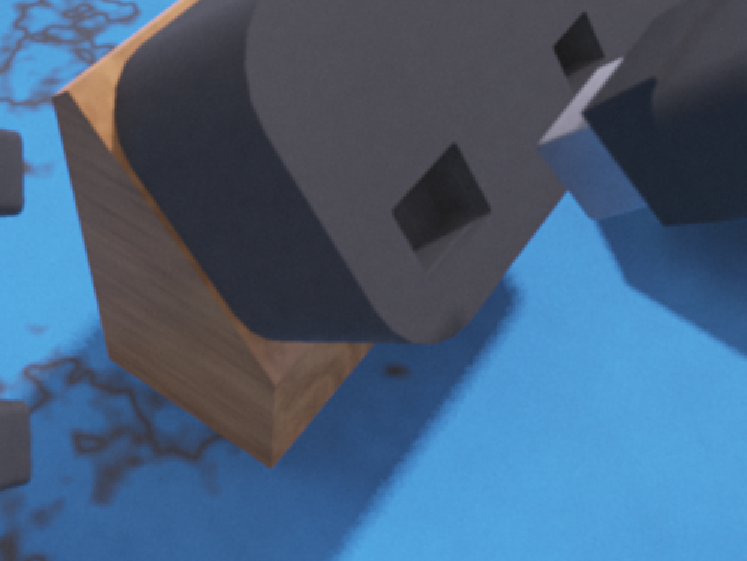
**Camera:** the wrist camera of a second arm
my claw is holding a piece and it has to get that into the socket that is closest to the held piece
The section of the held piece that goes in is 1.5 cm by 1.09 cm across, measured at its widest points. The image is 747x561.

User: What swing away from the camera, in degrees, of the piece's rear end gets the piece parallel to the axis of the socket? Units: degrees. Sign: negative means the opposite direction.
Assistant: 8
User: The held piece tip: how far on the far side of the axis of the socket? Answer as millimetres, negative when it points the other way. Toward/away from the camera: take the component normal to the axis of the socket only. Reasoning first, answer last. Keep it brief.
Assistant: Leading end at [592, 145], socket at [443, 211]
Gap along the axis ≈ 20.6 mm
Pushed straight in, it lands at [451, 169]
Its miss has a component of 12.6 px farther from the camera
Scale that way ≈ 5.18 px/mm
Offset = 12.6 / 5.18 = 2.4 mm
Final answer: 2.4
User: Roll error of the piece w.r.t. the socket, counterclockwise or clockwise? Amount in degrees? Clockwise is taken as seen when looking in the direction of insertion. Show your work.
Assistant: Across its leading end, its midline runs from [566, 109] to [618, 180]
Matched to the socket, that would run from [566, 108] to [617, 181]
So it's rolled about 2° counterclockwise
Final answer: counterclockwise, 2°
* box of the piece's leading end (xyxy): [535, 73, 645, 220]
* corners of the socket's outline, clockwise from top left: [454, 139], [492, 211], [432, 285], [390, 211]
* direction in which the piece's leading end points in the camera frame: [-0.47, 0.14, 0.87]
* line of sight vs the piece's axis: 50°
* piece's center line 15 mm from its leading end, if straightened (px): [726, 122]
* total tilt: 12°
